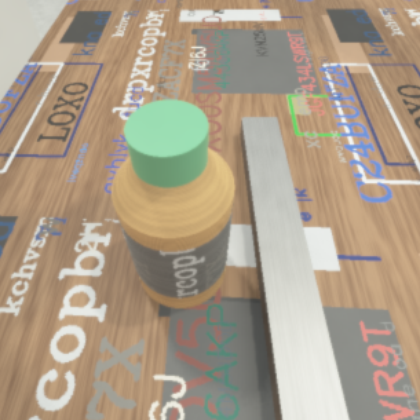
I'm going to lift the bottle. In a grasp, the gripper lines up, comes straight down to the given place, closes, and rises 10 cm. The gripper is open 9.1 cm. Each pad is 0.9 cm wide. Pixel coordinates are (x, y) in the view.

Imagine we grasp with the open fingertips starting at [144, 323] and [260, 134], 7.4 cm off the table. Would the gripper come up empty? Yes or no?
Yes
